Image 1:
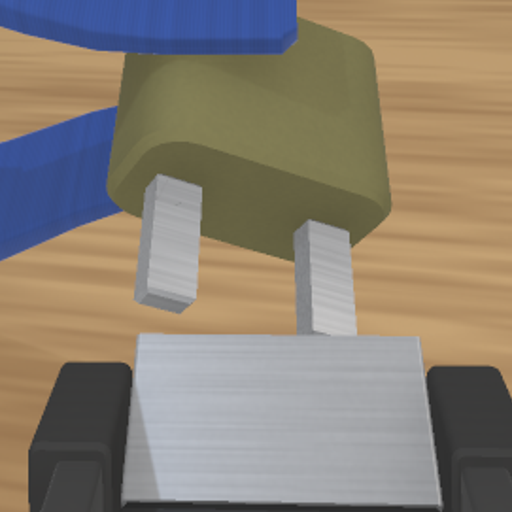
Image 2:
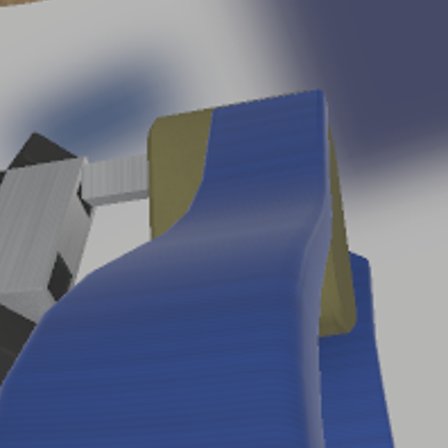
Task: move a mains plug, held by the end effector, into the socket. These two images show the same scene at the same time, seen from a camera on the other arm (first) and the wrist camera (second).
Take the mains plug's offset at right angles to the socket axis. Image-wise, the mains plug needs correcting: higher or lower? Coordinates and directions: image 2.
Higher
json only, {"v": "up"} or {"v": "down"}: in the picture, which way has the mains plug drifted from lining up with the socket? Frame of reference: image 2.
{"v": "down"}
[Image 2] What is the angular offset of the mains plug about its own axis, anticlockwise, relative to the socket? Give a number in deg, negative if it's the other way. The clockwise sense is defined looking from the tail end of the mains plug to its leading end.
29
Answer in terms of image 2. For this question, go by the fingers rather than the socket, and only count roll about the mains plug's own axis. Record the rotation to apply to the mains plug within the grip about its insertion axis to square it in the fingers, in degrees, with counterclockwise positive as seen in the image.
-29°
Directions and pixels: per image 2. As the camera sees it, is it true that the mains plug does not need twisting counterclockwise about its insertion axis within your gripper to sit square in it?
Yes
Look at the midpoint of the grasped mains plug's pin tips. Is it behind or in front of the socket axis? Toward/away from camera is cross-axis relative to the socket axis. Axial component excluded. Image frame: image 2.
in front
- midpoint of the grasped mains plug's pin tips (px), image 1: [248, 325]
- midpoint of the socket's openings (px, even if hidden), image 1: [277, 351]
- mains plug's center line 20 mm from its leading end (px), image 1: [249, 174]
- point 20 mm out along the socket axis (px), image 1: [274, 194]
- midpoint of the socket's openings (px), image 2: [74, 234]
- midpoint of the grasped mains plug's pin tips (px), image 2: [85, 248]
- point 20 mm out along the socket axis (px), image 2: [185, 217]
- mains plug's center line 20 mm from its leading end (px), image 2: [200, 231]
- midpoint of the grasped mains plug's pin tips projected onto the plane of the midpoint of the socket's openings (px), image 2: [70, 249]
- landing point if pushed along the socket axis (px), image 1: [247, 349]
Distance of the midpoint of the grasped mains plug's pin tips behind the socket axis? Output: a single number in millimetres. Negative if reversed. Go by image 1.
-0.3
